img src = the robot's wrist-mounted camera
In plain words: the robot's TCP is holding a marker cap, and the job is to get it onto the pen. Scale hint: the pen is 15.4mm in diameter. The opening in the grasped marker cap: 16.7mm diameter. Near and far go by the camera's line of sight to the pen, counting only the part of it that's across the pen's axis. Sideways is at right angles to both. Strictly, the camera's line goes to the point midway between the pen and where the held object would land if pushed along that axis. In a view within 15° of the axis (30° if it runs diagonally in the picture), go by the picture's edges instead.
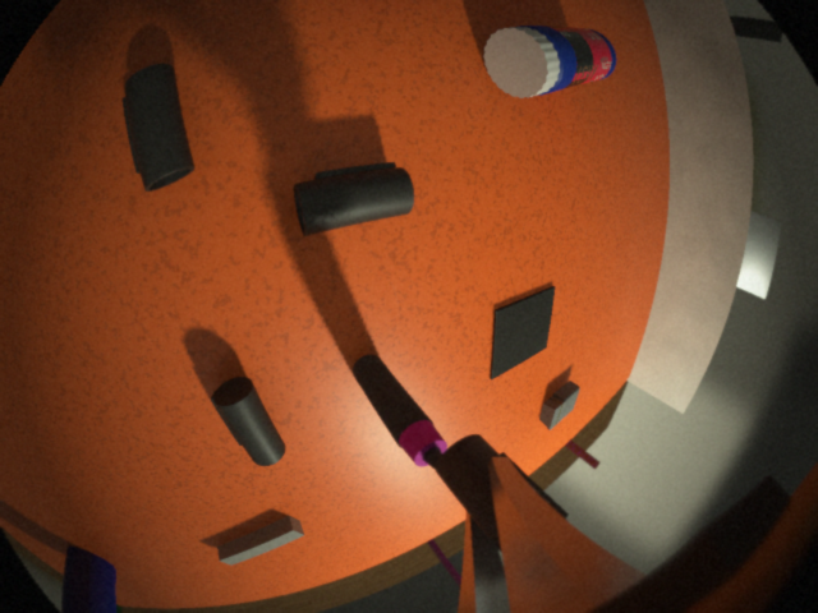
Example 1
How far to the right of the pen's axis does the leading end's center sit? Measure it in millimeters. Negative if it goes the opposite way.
+7

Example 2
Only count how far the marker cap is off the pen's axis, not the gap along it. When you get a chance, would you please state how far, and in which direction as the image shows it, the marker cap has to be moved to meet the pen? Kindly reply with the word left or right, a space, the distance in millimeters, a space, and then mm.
left 7 mm

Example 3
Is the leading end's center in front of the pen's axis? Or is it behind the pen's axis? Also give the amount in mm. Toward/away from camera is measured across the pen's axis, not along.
in front, 2 mm

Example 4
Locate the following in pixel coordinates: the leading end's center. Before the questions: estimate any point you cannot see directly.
(459, 454)

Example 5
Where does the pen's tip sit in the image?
(442, 467)

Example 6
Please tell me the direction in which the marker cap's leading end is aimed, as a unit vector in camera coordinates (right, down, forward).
[-0.48, -0.38, 0.79]

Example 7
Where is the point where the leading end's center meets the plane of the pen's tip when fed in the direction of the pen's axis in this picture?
(457, 452)

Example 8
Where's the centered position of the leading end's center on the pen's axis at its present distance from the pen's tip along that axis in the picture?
(443, 469)

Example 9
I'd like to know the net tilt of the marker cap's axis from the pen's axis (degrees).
2°
